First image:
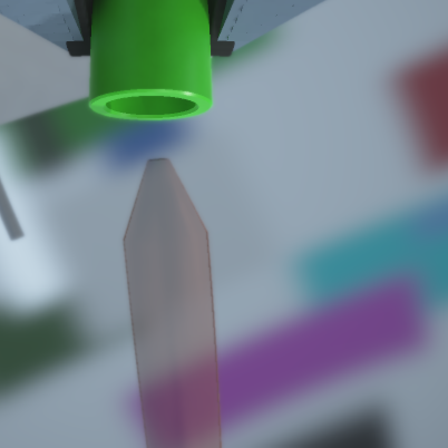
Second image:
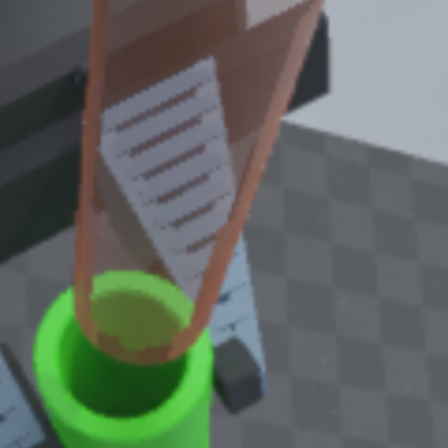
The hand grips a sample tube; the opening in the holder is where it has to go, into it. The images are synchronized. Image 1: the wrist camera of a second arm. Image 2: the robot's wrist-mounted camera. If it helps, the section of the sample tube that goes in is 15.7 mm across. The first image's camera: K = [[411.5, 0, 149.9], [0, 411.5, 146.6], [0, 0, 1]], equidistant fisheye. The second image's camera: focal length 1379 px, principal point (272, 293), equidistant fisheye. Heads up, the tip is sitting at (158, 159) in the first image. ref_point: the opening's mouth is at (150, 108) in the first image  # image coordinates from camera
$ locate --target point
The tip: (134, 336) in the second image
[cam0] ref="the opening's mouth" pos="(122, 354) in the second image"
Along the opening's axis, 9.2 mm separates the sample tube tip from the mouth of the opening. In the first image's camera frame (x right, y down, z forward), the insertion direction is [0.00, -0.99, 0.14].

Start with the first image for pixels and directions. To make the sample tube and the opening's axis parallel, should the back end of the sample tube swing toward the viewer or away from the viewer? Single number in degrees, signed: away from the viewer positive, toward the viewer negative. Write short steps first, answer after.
If it were straight, the sample tube would be seen about 84° from end-on
It's seen about 87° from end-on
Its back end leans 87 - 84 = 3° away from the viewer, so its tip points toward the viewer
=> -3
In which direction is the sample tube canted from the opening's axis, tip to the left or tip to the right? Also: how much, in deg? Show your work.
Tip at (158, 159)
50 mm back along its center line: (180, 405)
If it were straight, that would be at (158, 412)
The difference has a component of 22.6 px to the right
At about 5.05 px/mm, that's 22.6 / 5.05 = 4.5 mm
Its back end leans asin(4.5 / 50) = 5° that way, so its tip points to the left
=> left, 5 deg
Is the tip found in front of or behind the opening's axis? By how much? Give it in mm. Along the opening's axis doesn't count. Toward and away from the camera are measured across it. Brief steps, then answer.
The first image: tip at (158, 159), opening at (150, 108)
The second image: tip at (134, 336), opening at (122, 354)
Let g be the gap along the axis, d the offset away from the first image's camera, and s the offset to the right in the first image
s ≈ 1.3 mm
In the first image it looks 9.3 mm out along the axis: 0.97 g + 0.23 d = 9.3
In the second image it looks 1.9 mm out along the axis: 0.31 g - 0.89 d + 0.34 s = 1.9
Solving: g = 9.2 mm, d = 1.6 mm
=> behind, 1.6 mm
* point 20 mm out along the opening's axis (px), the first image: (151, 218)
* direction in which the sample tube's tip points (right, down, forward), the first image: [-0.09, -0.99, 0.09]
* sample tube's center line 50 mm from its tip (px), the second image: (172, 153)
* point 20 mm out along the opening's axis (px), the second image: (113, 300)
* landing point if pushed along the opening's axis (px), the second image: (137, 359)
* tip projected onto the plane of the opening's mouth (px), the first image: (157, 110)
